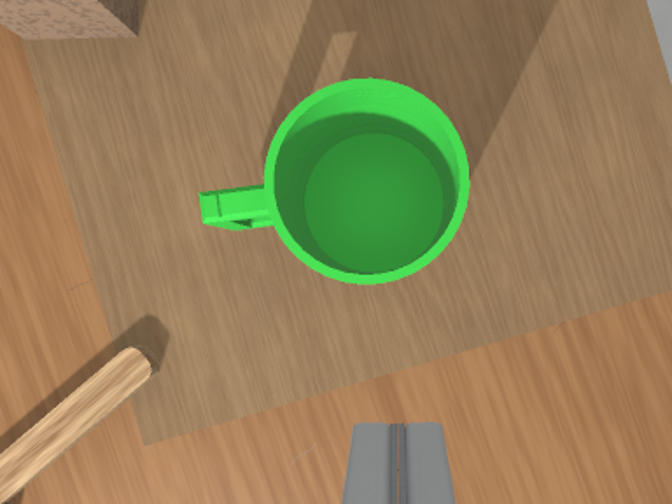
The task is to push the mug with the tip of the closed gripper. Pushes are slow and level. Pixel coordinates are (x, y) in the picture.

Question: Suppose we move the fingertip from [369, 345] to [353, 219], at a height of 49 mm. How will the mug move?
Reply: It slides along with almost no turn.
